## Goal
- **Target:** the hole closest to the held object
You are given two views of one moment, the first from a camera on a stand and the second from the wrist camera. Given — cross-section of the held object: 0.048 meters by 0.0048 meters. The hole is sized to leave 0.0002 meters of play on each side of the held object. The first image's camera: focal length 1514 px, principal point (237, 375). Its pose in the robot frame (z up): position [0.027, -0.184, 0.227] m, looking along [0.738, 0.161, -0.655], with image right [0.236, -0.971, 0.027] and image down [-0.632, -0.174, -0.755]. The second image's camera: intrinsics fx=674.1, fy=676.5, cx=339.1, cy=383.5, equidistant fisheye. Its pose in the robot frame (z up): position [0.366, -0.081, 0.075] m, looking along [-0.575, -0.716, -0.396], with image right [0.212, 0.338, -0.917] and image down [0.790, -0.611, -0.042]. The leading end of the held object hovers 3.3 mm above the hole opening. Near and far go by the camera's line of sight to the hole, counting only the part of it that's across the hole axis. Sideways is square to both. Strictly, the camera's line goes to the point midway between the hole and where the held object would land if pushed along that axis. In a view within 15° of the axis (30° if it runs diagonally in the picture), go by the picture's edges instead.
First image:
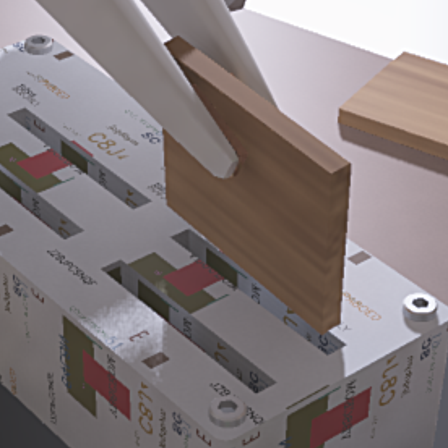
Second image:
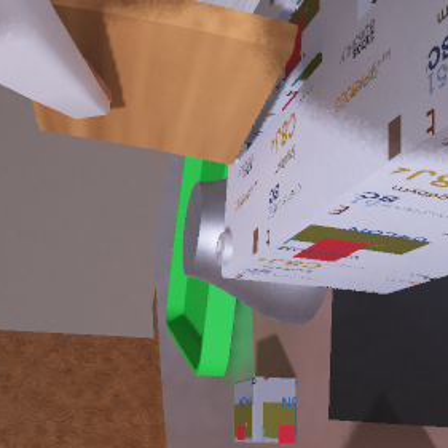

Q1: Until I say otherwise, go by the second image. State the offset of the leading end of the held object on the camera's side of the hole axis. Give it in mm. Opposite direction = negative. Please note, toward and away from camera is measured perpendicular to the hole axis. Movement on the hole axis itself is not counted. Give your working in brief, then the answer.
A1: The second image: leading end at (259, 106), hole at (271, 109)
The first image: leading end at (250, 262), hole at (254, 288)
Let g be the gap along the axis, d the offset away from the second image's camera, and s the offset downward in the second image
s ≈ 0.0 mm
In the second image it looks 2.1 mm out along the axis: 0.97 g + 0.26 d = 2.1
In the first image it looks 5.1 mm out along the axis: 0.79 g - 0.59 d + 0.17 s = 5.1
Solving: g = 3.3 mm, d = -4.2 mm
=> 4.2
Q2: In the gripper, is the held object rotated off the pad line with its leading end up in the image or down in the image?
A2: Down
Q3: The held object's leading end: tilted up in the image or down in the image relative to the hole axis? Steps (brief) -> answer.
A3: Leading end at (259, 106)
20 mm back along its center line: (145, 82)
If it were straight, that would be at (144, 89)
The difference has a component of 7.1 px up in the image
At about 5.89 px/mm, that's 7.1 / 5.89 = 1.2 mm
Its rear end leans asin(1.2 / 20) = 3° that way, so its leading end points down in the image
=> Down
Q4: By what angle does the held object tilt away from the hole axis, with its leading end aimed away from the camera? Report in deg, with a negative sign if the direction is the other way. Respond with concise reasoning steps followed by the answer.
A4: If it were straight, the held object would be seen about 76° from end-on
It's seen about 83° from end-on
Its rear end leans 83 - 76 = 7° farther from the camera, so its leading end points closer to the camera
=> -7
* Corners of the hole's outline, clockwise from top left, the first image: (169, 237), (189, 228), (347, 344), (327, 355)
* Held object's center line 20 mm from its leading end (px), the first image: (250, 187)
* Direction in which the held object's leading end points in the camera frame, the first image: [0.00, 0.66, 0.75]
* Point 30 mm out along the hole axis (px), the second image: (104, 85)
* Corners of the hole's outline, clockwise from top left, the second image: (323, 33), (321, 62), (235, 164), (237, 142)
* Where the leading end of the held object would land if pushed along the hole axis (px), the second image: (277, 110)
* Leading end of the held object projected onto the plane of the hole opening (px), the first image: (249, 276)
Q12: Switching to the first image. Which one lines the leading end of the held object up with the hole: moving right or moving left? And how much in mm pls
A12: 1.2 mm right
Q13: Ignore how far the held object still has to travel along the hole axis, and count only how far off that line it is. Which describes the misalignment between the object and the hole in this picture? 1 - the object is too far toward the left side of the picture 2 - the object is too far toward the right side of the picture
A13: 1
